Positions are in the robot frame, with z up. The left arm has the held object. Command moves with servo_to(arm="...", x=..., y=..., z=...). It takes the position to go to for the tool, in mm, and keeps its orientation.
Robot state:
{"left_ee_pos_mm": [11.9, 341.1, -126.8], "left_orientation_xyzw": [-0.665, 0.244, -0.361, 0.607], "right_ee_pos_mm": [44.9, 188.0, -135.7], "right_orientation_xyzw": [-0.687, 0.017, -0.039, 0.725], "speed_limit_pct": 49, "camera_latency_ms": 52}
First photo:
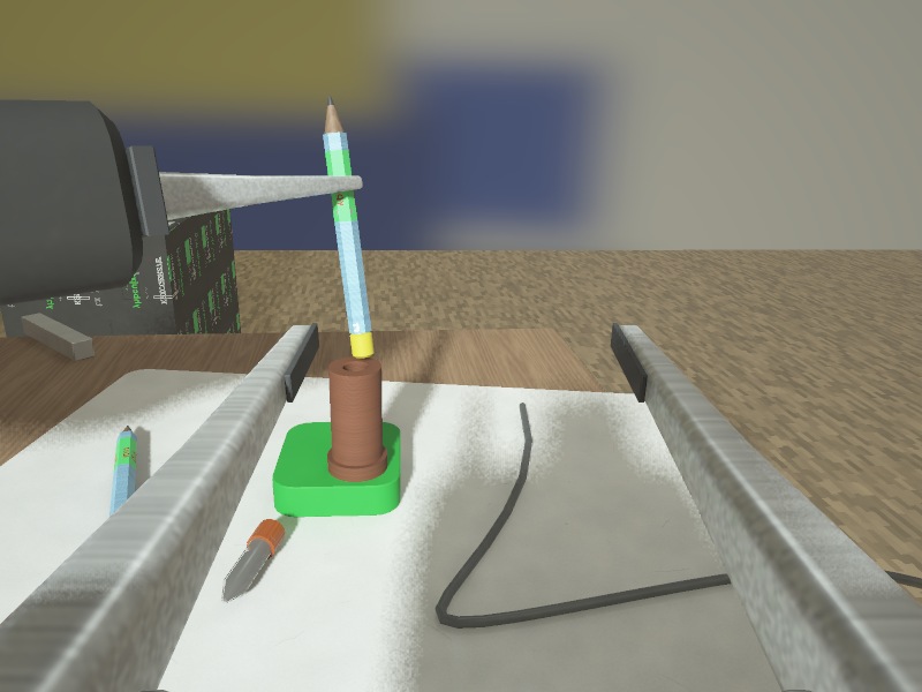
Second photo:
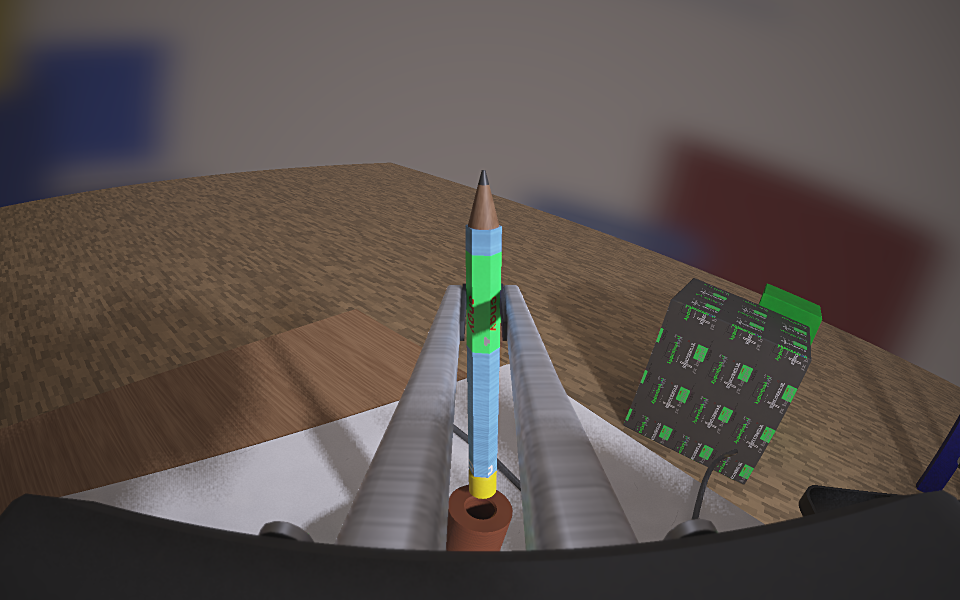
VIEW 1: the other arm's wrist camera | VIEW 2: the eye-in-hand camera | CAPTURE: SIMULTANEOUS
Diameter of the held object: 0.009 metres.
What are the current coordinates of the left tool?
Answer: [11.9, 341.1, -126.8]
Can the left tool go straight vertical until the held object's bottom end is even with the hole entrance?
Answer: servo_to(arm="left", x=11.9, y=341.1, z=-130.2)
